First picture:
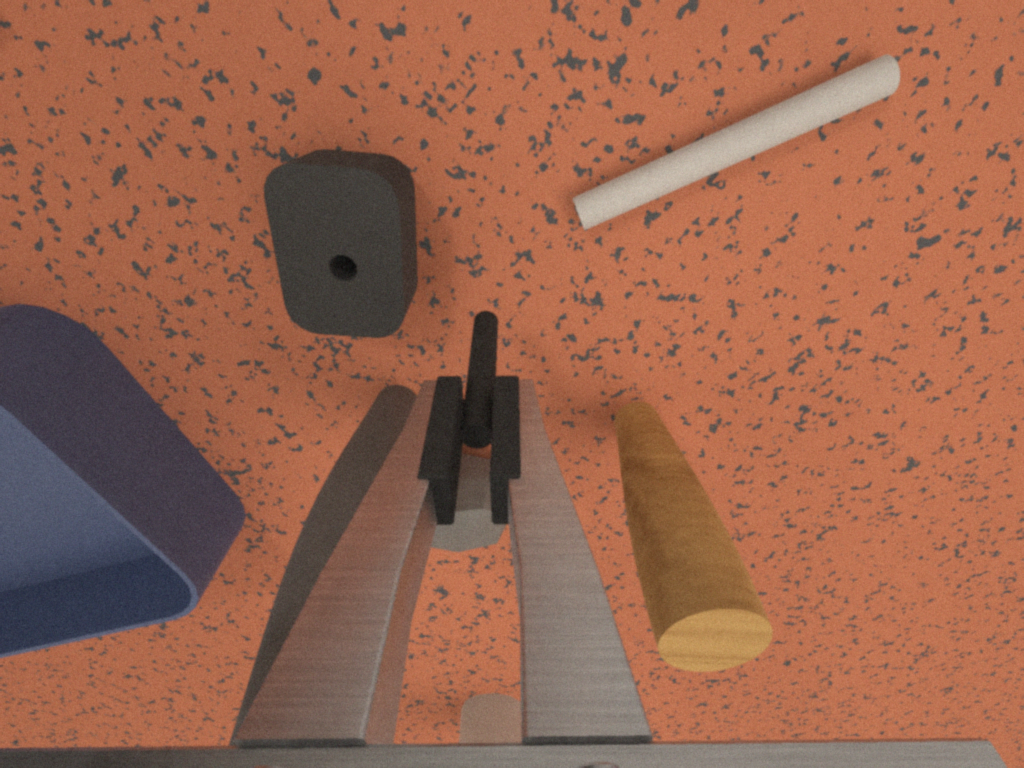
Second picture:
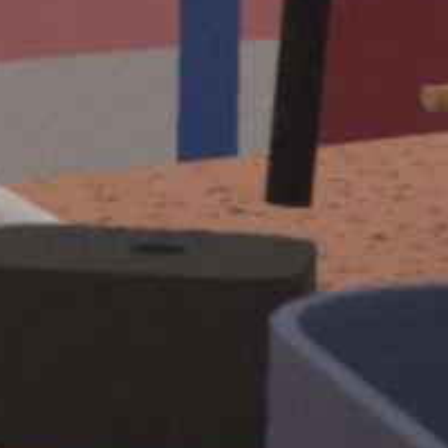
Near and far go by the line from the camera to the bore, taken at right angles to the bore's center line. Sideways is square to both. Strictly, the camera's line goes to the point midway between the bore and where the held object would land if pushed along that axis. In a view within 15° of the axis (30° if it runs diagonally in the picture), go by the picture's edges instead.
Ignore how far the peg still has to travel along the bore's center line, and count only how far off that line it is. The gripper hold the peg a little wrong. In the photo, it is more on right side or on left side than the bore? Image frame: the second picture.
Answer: Right side
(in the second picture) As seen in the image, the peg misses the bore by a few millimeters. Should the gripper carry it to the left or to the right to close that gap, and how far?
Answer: To the left, 20 mm
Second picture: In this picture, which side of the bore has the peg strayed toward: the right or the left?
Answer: It has strayed toward the right.
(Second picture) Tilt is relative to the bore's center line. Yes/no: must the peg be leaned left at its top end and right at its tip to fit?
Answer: yes
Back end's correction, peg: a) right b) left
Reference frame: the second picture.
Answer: b
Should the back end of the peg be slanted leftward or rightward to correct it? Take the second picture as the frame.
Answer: It should be slanted leftward.
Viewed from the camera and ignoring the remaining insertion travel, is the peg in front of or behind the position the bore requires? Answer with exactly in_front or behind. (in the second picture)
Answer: behind
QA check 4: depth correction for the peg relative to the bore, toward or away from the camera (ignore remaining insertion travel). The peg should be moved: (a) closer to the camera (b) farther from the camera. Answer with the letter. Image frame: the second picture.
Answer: a
